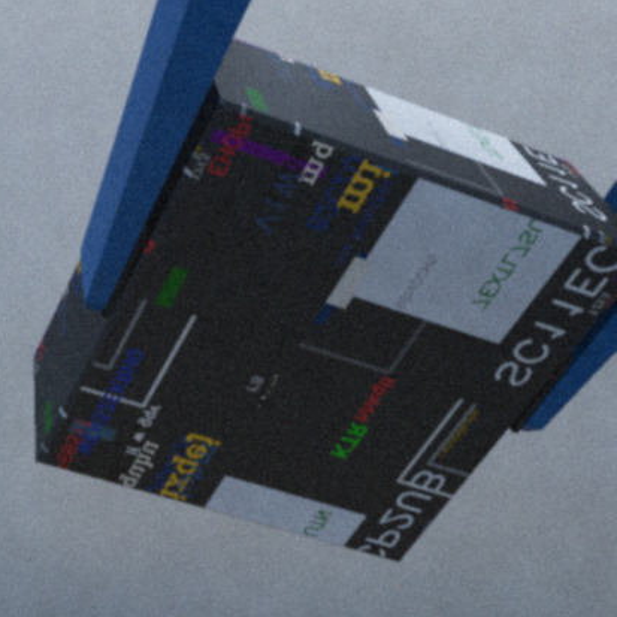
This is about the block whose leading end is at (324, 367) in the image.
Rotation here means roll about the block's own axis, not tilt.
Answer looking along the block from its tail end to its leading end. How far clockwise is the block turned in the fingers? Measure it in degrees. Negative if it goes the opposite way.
-2

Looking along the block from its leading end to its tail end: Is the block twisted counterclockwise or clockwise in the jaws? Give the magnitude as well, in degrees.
clockwise, 2°

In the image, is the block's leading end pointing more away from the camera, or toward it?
toward
